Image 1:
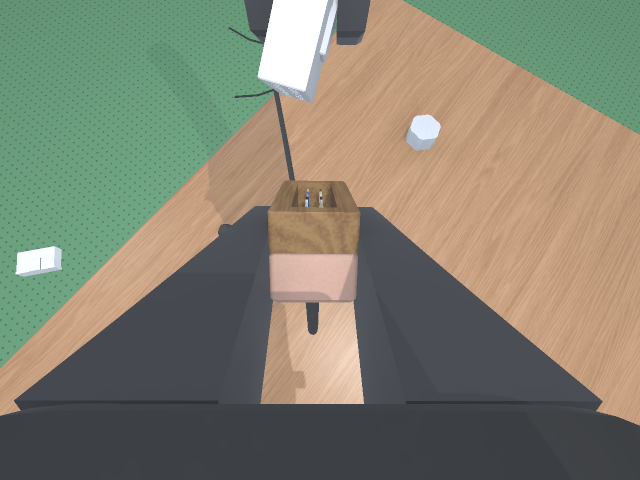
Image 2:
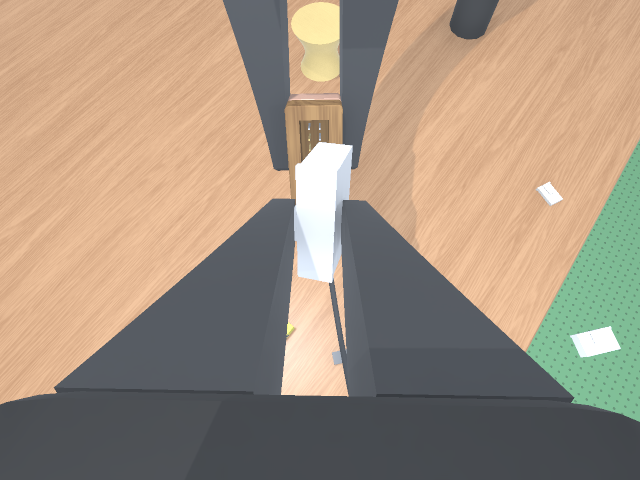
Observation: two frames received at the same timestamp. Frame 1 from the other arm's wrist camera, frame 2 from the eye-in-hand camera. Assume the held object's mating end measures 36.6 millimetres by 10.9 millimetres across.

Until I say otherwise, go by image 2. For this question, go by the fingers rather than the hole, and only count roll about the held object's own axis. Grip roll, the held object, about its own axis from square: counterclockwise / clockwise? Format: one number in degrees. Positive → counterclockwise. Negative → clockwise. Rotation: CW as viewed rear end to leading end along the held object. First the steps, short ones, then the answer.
Across its leading end, its midline runs from (318, 193) to (349, 197)
Square in the fingers, that would run from (318, 193) to (349, 197)
So it's rolled about 0°
Final answer: 0

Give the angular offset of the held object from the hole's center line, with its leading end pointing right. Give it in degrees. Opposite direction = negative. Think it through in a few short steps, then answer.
Leading end at (333, 195)
20 mm back along its center line: (318, 224)
If it were straight, that would be at (335, 225)
The difference has a component of 17.2 px left
At about 3.35 px/mm, that's 17.2 / 3.35 = 5.1 mm
Its rear end leans asin(5.1 / 20) = 15° that way, so its leading end points right
Final answer: 15

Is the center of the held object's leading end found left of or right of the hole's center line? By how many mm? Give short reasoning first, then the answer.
Leading end at (333, 195), hole at (315, 166)
Gap along the axis ≈ 27.2 mm
Pushed straight in, it lands at (332, 166)
Its miss has a component of 16.7 px right
Scale that way ≈ 2.45 px/mm
Offset = 16.7 / 2.45 = 6.8 mm
Final answer: 6.8 mm right

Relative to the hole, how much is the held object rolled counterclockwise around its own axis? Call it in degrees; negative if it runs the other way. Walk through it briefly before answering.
Across its leading end, its midline runs from (318, 193) to (349, 197)
Matched to the hole, that would run from (318, 194) to (349, 197)
So it's rolled about 2° clockwise
Final answer: -2
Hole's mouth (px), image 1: (314, 193)
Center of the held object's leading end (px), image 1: (290, 92)
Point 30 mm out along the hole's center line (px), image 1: (315, 82)
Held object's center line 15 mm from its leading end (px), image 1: (304, 32)
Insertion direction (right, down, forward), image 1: [-0.01, 0.95, 0.31]
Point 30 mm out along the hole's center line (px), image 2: (313, 199)
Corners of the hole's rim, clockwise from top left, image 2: (299, 120), (328, 119), (329, 206), (303, 207)
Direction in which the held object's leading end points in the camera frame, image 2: [0.26, -0.53, 0.80]
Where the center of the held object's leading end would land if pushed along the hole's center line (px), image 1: (291, 192)
